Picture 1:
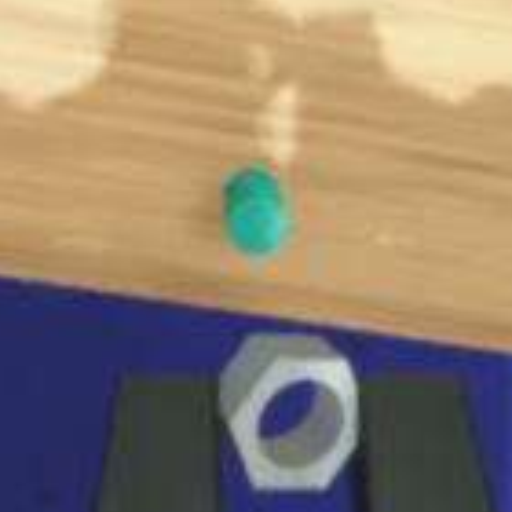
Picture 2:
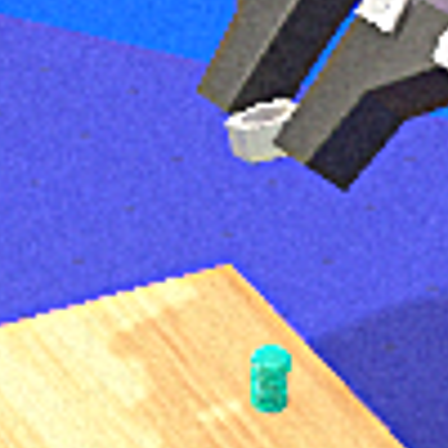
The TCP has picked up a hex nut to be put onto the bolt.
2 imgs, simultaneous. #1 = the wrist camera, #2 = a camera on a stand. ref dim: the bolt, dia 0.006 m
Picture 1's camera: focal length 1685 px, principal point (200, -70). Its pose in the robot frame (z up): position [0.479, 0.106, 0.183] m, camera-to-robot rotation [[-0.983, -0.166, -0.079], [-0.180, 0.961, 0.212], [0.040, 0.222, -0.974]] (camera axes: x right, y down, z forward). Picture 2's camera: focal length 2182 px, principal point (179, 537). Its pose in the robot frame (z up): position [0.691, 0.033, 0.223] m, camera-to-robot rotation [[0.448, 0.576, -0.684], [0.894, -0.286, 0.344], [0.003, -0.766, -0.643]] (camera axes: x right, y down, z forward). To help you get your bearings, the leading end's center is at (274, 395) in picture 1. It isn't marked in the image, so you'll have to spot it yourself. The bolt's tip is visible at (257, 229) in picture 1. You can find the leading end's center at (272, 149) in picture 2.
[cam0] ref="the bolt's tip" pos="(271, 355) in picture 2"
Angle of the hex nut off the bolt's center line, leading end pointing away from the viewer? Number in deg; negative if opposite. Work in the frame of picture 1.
1
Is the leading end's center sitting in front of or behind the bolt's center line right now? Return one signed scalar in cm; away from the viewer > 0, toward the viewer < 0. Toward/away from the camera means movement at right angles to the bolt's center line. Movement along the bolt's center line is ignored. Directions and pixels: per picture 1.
-0.27
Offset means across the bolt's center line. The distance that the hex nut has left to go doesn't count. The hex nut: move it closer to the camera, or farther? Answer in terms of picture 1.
Farther
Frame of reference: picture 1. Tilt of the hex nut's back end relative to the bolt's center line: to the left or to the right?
right
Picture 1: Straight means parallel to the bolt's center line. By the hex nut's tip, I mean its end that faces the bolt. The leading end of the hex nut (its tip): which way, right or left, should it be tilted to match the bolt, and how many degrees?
Right, 18°
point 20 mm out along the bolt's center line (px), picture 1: (274, 323)
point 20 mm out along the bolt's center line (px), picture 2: (275, 242)
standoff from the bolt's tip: 3.69 cm
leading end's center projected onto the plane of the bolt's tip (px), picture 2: (265, 365)
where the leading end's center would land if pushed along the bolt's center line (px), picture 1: (242, 206)
